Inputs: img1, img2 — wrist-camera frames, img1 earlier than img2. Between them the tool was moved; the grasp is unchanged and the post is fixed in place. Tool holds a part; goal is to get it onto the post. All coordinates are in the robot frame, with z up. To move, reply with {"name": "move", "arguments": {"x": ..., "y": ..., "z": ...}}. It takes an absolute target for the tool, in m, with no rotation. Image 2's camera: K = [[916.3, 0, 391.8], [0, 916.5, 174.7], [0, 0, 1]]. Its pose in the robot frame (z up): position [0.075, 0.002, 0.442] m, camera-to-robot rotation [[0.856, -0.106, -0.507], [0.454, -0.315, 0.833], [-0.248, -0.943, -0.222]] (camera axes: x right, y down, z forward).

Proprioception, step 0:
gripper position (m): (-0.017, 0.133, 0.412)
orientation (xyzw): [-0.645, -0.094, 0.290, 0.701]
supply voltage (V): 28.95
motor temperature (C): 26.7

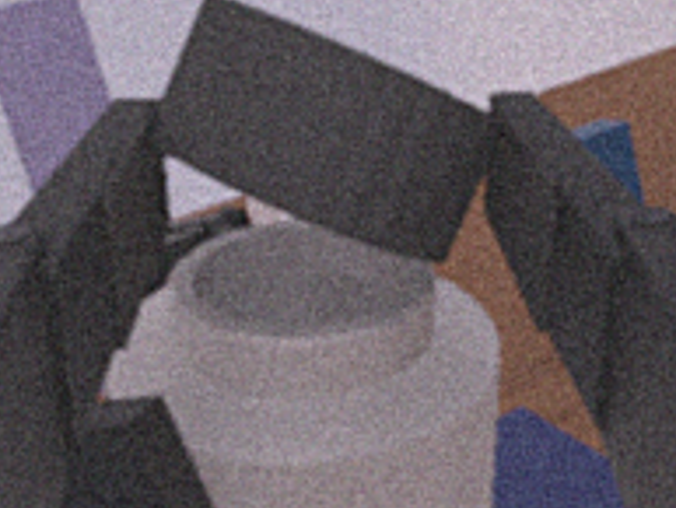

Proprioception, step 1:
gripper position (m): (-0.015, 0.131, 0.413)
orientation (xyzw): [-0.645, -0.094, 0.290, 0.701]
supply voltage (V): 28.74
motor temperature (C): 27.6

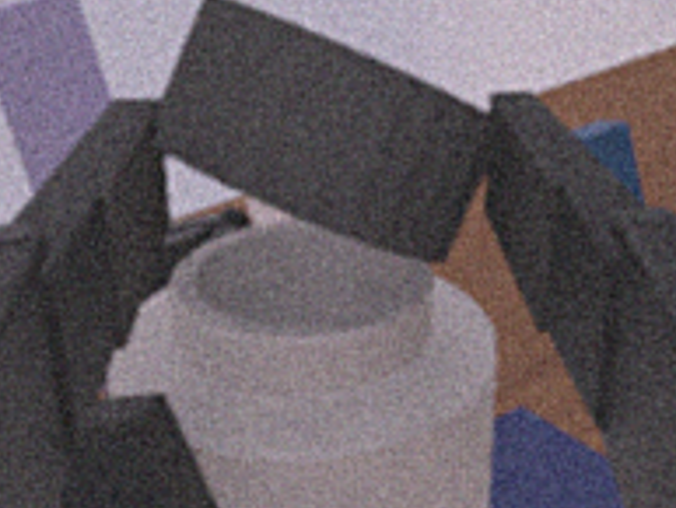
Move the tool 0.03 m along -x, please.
{"name": "move", "arguments": {"x": -0.045, "y": 0.131, "z": 0.413}}
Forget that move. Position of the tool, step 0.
(-0.017, 0.133, 0.412)
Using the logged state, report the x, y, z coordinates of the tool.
(-0.015, 0.131, 0.413)
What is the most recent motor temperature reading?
27.6 C
